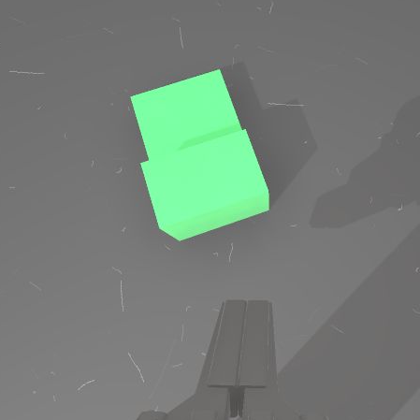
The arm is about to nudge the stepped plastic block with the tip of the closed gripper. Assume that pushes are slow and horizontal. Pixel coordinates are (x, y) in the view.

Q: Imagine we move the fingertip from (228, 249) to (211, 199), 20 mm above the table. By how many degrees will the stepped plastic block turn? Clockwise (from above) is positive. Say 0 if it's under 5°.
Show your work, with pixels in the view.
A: In the view, it goes mostly up.
The center of mass is at (202, 162).
The push's line passes through the center of mass.
Pushing up, through the center of mass, slides it with almost no turn.
Answer: 0
